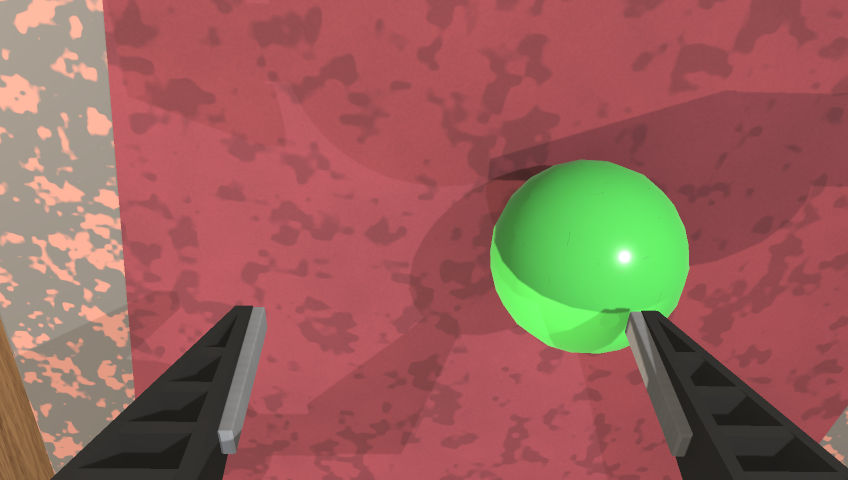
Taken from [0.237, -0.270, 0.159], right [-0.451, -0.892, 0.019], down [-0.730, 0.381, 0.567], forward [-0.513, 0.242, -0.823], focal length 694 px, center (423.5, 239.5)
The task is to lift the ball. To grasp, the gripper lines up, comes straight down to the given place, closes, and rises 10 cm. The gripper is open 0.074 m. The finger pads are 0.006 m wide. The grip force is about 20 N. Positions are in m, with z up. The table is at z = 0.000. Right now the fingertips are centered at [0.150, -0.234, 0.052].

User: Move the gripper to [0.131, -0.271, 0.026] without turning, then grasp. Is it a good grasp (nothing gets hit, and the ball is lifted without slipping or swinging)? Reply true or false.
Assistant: true
